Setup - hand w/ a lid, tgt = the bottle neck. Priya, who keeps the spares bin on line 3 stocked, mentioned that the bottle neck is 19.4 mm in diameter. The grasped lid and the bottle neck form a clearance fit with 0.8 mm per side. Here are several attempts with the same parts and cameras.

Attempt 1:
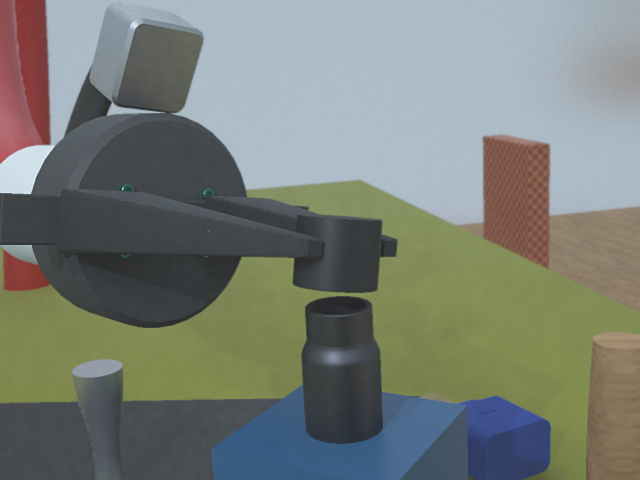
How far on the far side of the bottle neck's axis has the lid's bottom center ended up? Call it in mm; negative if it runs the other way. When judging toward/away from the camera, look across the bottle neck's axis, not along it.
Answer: 2
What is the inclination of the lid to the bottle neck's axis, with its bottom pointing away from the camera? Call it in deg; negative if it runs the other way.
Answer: -9.1
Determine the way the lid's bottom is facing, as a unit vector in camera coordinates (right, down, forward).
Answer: [-0.07, 1.00, 0.06]
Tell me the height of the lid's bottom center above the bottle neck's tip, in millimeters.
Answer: 5 mm

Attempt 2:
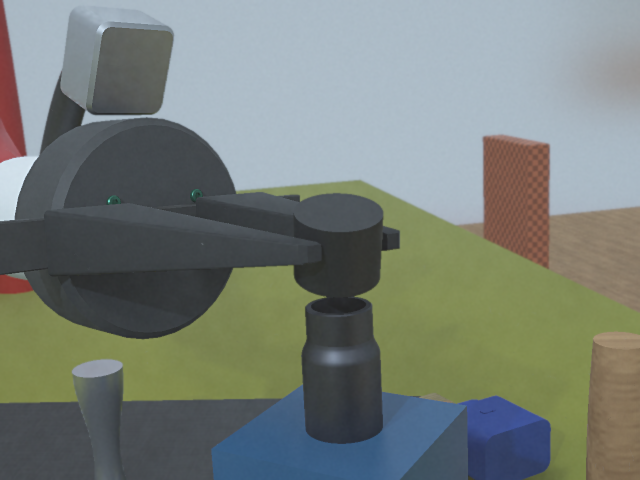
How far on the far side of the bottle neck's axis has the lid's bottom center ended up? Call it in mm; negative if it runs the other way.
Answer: 0
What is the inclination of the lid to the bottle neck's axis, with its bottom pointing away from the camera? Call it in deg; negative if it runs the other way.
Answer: 14.8
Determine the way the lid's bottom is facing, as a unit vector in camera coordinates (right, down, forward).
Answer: [-0.01, 0.89, 0.46]
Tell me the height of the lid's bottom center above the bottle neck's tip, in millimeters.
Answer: 9 mm

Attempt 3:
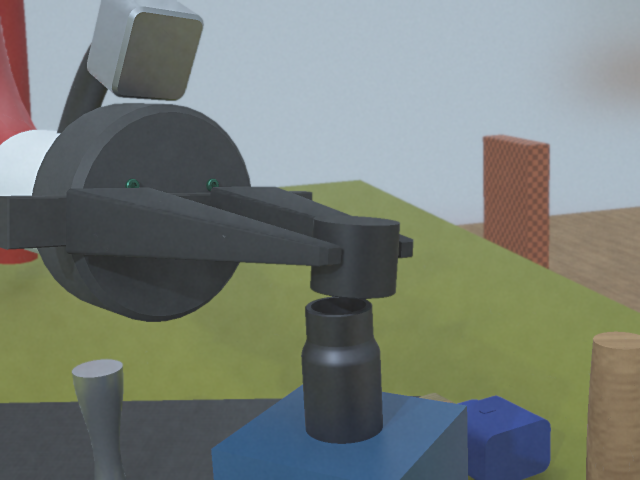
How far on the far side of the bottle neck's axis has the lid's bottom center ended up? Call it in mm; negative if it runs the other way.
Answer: 1
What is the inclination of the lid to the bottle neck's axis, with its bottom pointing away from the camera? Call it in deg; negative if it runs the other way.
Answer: -5.5
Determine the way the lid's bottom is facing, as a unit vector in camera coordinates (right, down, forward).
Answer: [-0.05, 0.99, 0.13]
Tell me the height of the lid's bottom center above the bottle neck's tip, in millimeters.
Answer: 4 mm

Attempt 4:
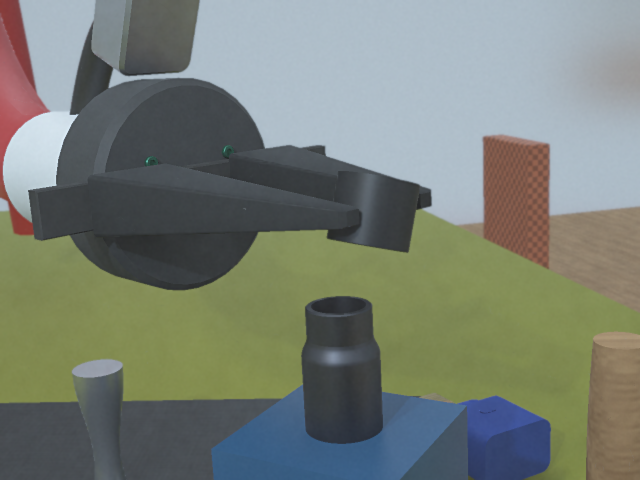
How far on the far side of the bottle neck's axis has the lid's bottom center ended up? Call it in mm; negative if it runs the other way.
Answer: 11
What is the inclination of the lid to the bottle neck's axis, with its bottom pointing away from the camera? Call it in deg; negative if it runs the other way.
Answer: -12.2
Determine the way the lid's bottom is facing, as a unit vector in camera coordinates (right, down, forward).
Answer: [-0.17, 0.99, 0.01]
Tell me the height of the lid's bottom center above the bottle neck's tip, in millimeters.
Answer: 14 mm

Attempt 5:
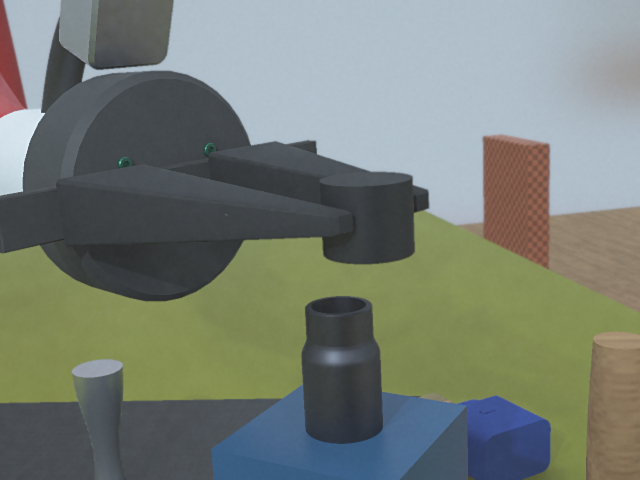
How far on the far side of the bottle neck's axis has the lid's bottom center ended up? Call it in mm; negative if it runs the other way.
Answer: -12
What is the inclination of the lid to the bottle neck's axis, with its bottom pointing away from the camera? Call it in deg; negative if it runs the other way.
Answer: 0.0
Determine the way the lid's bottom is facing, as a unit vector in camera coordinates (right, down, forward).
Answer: [0.05, 0.97, 0.22]
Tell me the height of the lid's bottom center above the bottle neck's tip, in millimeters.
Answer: 18 mm

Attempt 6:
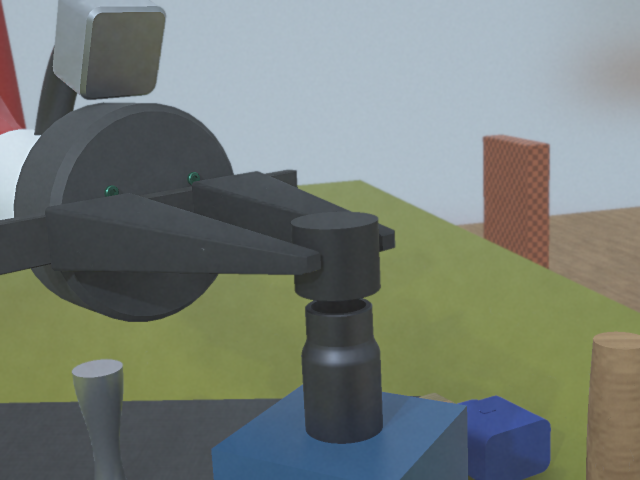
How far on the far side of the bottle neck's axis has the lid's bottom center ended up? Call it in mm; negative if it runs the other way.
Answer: 0
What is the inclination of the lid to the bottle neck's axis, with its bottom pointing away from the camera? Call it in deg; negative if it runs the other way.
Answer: 0.0
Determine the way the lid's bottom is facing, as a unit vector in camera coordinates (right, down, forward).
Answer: [0.05, 0.97, 0.22]
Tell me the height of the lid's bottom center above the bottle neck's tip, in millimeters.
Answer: 5 mm

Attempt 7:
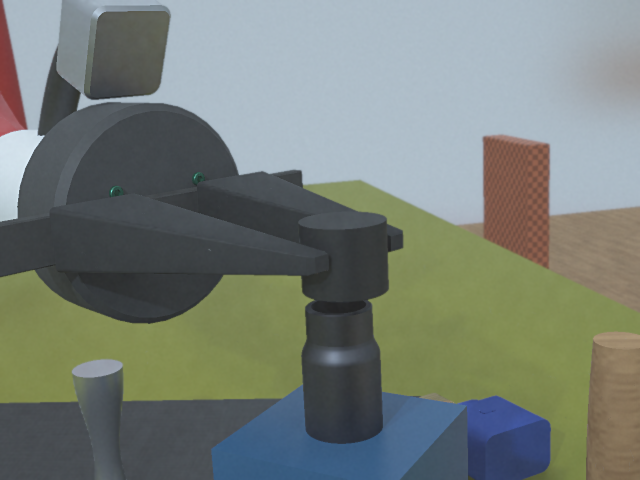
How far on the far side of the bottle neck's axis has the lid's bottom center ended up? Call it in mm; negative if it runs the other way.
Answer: -2
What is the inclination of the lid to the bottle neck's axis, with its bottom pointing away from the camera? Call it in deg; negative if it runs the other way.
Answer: 0.1
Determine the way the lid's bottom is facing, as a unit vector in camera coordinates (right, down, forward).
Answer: [0.05, 0.97, 0.22]
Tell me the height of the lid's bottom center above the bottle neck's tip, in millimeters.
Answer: 5 mm
